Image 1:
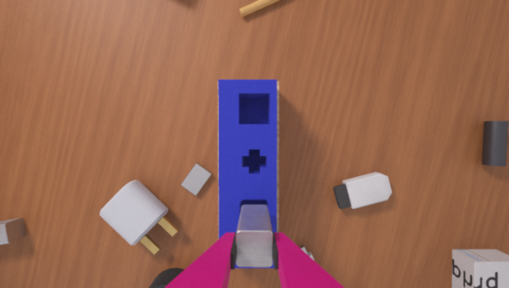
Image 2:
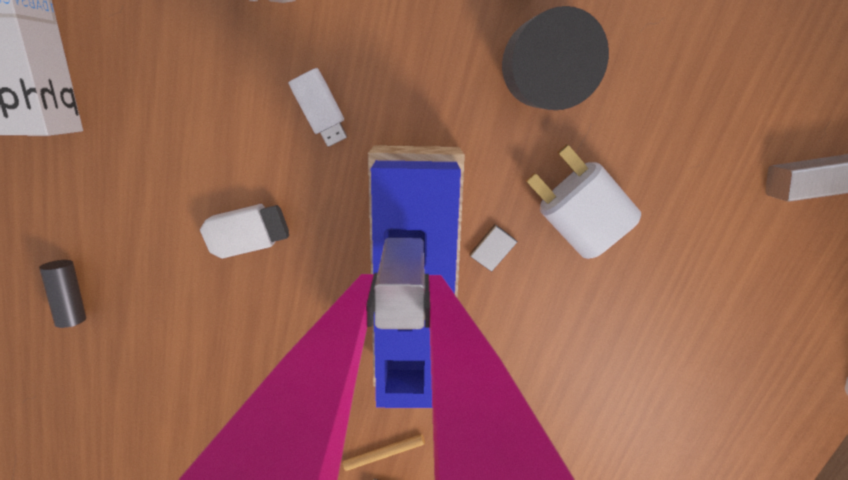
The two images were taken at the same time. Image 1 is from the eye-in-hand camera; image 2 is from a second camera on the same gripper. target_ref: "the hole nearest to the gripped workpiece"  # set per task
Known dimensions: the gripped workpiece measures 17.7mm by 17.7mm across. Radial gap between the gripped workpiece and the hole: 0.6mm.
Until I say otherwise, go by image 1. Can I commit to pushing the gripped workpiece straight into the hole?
Yes. It's lined up and straight, so guide it straight in.
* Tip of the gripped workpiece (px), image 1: (254, 217)
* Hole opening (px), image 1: (254, 213)
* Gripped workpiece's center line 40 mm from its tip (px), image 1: (254, 241)
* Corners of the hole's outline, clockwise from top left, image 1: (240, 200), (267, 200), (267, 227), (240, 227)
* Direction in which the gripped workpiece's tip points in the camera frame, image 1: [0.00, -0.02, 1.00]
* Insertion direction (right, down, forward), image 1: [0.00, -0.02, 1.00]
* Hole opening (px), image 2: (405, 249)
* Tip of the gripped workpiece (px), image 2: (404, 255)
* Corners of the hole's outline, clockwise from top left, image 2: (385, 230), (425, 230), (424, 267), (385, 266)
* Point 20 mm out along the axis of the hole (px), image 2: (403, 265)
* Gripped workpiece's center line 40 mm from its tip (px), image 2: (400, 295)
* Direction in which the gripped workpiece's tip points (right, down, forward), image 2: [-0.01, -0.34, 0.94]
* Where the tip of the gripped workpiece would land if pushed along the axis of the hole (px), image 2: (404, 249)
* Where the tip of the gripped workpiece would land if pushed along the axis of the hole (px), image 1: (254, 213)

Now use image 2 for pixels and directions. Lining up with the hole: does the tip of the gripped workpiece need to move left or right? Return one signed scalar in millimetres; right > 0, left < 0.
0.3
